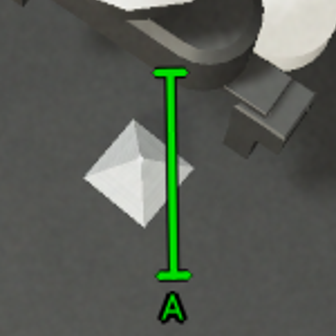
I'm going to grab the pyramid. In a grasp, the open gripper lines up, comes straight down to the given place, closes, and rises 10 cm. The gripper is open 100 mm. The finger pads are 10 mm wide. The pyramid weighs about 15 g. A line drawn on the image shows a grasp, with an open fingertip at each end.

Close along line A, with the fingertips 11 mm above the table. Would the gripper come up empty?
Yes.
